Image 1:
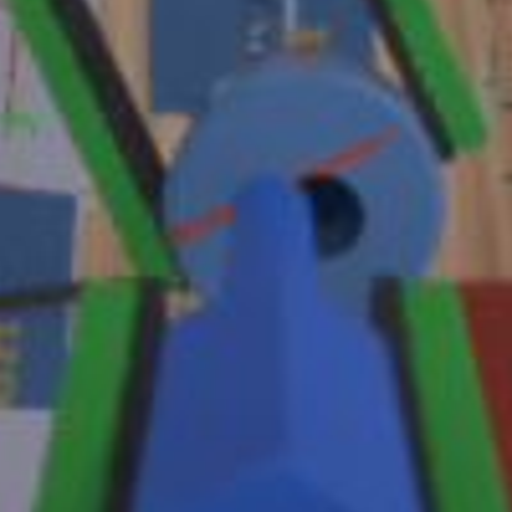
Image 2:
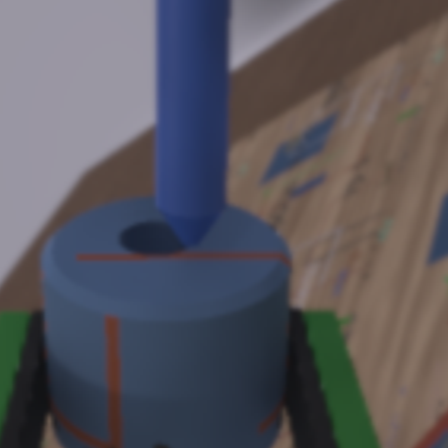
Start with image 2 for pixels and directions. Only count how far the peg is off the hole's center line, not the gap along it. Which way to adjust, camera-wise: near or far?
Far.

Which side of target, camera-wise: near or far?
Near.

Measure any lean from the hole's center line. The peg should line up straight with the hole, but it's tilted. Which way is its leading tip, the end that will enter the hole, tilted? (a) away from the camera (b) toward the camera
b

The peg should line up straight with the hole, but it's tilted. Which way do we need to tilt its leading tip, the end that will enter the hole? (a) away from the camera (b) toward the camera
a

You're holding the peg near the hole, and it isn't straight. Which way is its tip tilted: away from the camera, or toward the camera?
toward

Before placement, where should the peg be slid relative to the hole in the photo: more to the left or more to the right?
It should be slid more to the left.

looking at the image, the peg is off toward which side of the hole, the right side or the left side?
the right side
